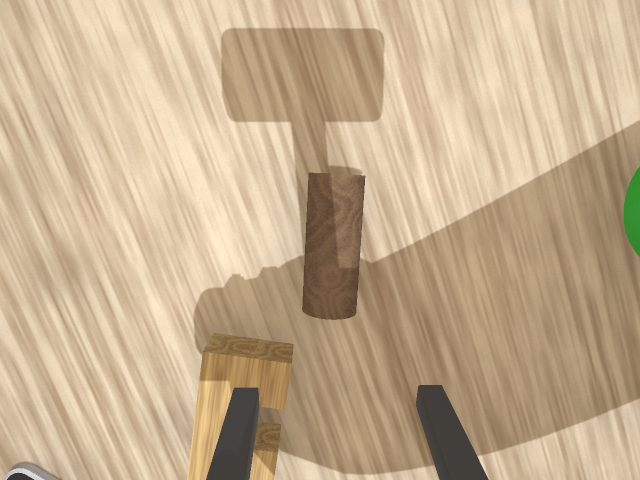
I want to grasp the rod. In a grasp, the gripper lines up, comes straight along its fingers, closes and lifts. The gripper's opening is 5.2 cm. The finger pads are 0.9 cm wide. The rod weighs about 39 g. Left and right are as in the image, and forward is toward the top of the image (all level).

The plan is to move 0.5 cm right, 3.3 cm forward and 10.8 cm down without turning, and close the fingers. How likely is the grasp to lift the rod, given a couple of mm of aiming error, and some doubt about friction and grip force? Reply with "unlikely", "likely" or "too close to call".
likely
